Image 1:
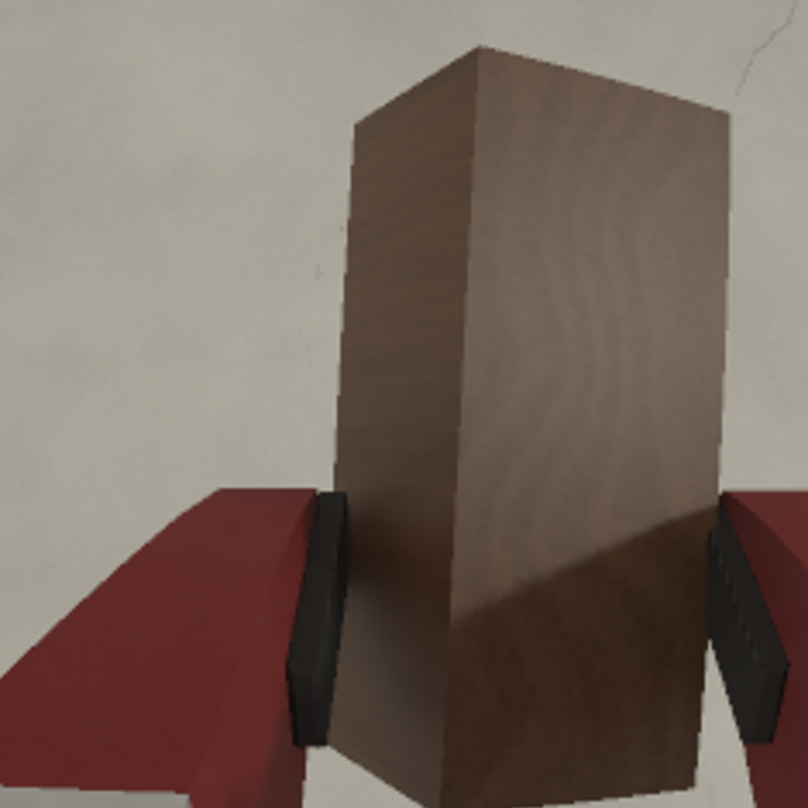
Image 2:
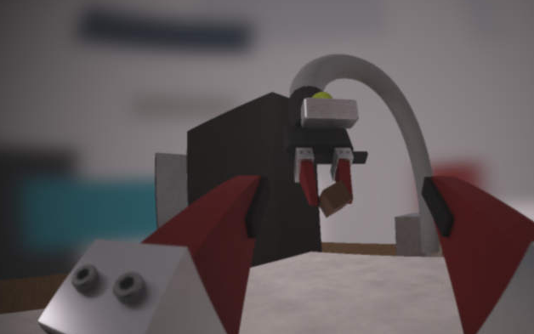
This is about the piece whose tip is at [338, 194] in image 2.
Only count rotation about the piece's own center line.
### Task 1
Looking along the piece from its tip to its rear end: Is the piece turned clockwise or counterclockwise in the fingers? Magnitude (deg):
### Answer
counterclockwise, 27 degrees
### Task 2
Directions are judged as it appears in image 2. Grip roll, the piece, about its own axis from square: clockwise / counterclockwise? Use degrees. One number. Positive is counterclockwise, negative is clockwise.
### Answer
+27
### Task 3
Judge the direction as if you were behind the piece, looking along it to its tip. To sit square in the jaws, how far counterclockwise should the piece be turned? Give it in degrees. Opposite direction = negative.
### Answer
+27
